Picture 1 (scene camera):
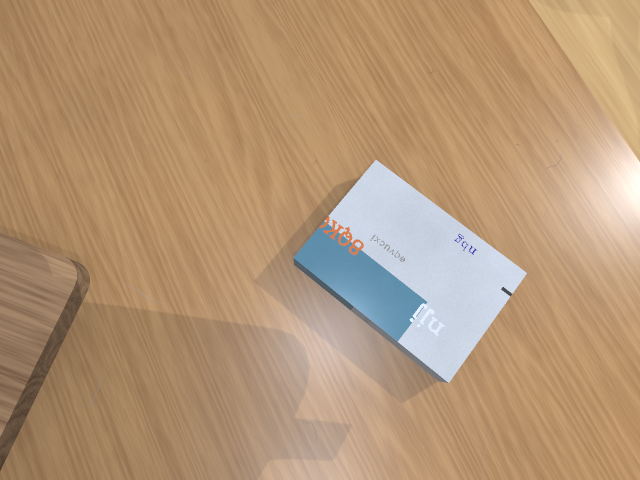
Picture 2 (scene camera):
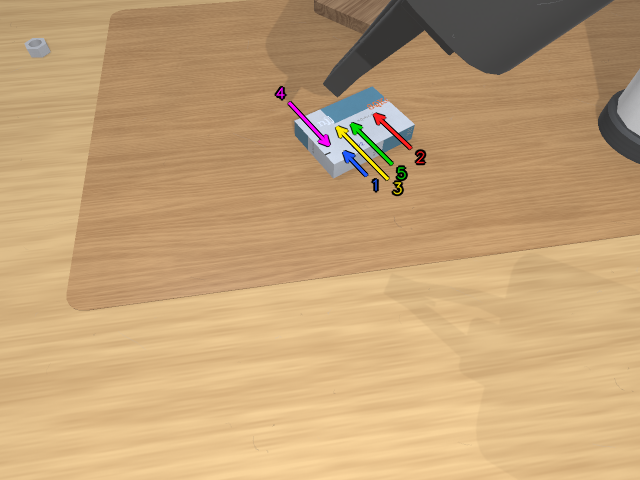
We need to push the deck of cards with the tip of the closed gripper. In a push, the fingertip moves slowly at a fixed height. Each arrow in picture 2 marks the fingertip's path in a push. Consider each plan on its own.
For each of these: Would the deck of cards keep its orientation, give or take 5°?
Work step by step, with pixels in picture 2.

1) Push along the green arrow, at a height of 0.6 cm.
Center of mass: [353, 130]
Path: [391, 163] to [352, 124]
Looking along the push, its line passes 0.5 cm right of the center of mass.
Pushing on the right turns it counterclockwise.
Answer: No

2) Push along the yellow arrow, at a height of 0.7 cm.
Center of mass: [353, 130]
Path: [387, 178] to [337, 128]
Looking along the push, its line passes 0.9 cm left of the center of mass.
Pushing on the left turns it clockwise.
Answer: No

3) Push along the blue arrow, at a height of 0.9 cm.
Center of mass: [353, 130]
Path: [365, 175] to [344, 152]
Looking along the push, its line passes 2.3 cm left of the center of mass.
Pushing on the left turns it clockwise.
Answer: No
